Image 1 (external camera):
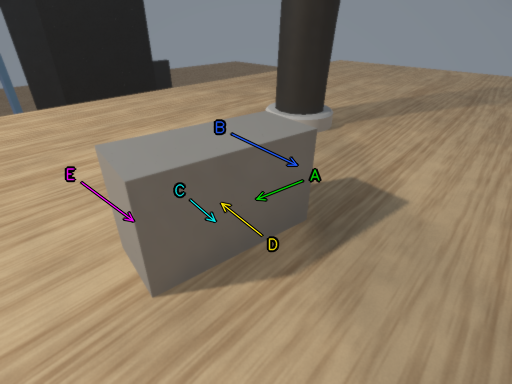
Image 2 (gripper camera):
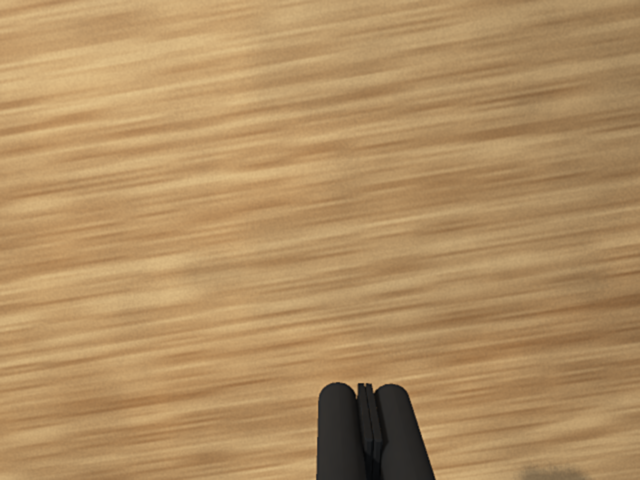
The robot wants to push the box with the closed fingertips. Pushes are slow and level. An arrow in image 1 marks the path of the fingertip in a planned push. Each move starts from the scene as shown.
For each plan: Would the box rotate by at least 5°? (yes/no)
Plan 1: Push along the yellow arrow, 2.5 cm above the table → no
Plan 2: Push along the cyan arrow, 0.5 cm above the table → no
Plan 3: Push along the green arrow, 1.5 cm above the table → no
